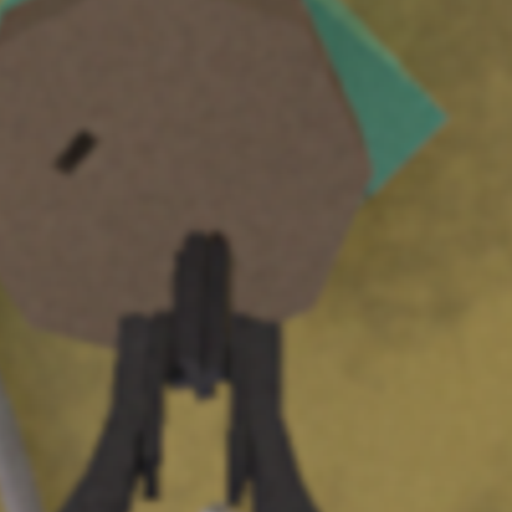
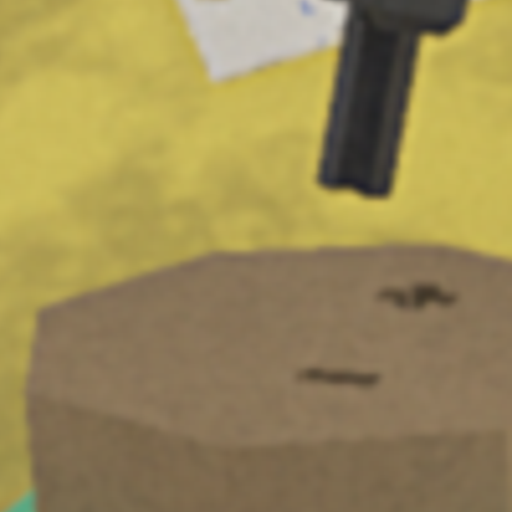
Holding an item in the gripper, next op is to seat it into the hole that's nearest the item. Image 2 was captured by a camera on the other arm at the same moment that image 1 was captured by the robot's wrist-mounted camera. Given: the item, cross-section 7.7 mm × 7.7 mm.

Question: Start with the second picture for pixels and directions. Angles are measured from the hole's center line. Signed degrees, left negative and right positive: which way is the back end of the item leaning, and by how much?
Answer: +12°
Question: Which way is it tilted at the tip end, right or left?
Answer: left
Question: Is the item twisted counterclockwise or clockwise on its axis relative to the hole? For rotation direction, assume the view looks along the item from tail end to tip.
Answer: clockwise
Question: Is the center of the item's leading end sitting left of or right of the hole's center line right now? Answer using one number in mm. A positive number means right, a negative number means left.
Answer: -6.0
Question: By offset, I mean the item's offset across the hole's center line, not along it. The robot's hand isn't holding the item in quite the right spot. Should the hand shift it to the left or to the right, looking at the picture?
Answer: It should shift it to the right.
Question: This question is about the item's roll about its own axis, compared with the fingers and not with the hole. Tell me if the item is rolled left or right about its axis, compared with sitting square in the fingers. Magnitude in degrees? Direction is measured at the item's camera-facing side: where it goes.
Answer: right, 19 degrees
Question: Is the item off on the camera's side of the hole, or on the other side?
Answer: the camera's side
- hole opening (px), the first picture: (205, 253)
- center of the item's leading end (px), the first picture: (203, 251)
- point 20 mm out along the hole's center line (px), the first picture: (205, 321)
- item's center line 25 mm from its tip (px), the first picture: (198, 378)
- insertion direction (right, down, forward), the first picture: [0.03, -0.56, 0.83]
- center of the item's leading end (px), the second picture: (353, 190)
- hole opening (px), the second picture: (418, 296)
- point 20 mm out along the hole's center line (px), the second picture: (413, 103)
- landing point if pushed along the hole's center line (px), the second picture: (357, 306)
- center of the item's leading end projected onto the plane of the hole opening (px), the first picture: (203, 213)
